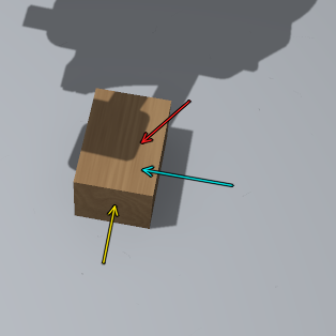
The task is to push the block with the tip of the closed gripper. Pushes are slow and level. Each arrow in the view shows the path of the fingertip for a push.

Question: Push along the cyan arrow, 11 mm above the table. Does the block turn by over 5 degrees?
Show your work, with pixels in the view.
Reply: The push goes from (232, 185) to (143, 169).
In the view, it goes mostly left.
The center of mass is at (122, 158). Projected to the push's height, it's at (122, 166).
The push's line passes through the center of mass.
Pushing left, through the center of mass, slides it with almost no turn.
Answer: No
